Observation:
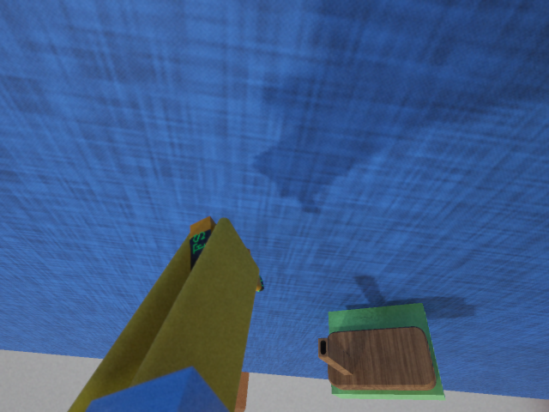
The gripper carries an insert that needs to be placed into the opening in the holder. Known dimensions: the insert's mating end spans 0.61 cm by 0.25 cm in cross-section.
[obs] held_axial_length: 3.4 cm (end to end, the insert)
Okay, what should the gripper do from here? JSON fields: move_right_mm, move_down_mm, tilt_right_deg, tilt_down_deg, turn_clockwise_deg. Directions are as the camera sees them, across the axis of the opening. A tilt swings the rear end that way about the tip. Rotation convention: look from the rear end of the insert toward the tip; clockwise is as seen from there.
{"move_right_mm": 0.9, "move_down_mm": 5.9, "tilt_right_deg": 0, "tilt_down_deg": -3, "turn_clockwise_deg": 14}
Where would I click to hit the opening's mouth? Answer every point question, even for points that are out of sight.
[323, 347]
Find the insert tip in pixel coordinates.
[261, 285]
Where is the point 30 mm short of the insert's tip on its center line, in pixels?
[209, 248]
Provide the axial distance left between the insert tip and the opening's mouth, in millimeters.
60.7 mm
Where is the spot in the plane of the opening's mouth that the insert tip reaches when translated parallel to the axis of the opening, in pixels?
[320, 334]
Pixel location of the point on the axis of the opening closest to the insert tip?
[263, 301]
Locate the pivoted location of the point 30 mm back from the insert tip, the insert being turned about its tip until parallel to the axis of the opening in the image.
[210, 242]
